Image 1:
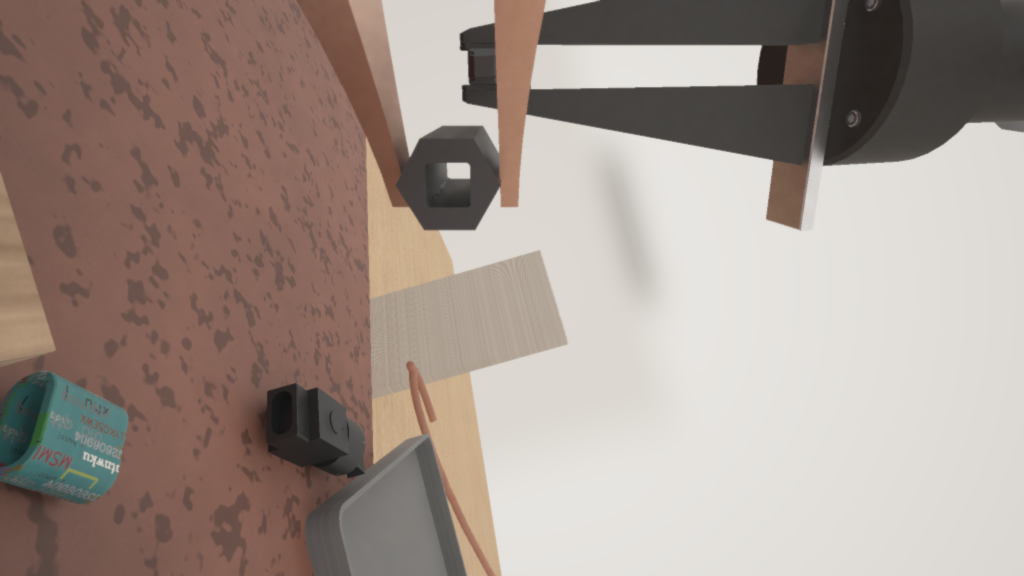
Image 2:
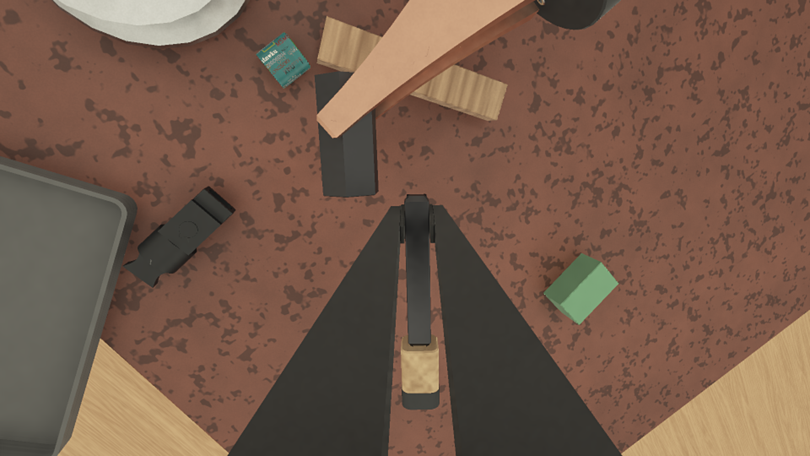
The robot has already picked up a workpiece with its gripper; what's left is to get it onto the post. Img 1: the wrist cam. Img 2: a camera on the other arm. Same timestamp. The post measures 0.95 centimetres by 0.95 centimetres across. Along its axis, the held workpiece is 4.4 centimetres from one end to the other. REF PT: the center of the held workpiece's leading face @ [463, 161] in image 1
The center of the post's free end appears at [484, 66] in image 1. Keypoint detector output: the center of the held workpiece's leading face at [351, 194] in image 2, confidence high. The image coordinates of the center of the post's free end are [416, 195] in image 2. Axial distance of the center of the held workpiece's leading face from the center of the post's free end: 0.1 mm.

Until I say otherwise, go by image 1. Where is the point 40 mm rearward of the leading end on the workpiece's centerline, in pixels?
[450, 182]

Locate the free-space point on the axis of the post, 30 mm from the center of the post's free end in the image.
[478, 62]

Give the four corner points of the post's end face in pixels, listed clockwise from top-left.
[469, 51], [497, 51], [498, 80], [470, 81]

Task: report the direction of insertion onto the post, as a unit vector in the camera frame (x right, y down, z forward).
[0.00, -0.33, 0.95]

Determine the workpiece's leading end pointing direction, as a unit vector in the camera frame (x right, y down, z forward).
[0.00, -0.33, 0.95]

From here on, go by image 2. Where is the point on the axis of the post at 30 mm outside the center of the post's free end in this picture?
[414, 114]

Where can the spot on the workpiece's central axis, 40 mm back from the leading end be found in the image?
[346, 89]

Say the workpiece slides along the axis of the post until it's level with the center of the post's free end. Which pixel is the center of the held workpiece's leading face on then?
[351, 194]

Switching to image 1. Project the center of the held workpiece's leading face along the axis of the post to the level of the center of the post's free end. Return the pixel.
[463, 161]

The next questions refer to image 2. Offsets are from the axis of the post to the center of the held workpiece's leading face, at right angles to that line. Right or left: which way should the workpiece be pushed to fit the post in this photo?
It should be pushed to the right.

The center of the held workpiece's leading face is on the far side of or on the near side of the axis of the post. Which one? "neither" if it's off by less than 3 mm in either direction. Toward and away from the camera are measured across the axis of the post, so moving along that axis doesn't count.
Far side

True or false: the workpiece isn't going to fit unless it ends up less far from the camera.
True

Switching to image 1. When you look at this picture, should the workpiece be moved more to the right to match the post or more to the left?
right

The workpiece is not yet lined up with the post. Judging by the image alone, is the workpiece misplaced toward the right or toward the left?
Toward the left
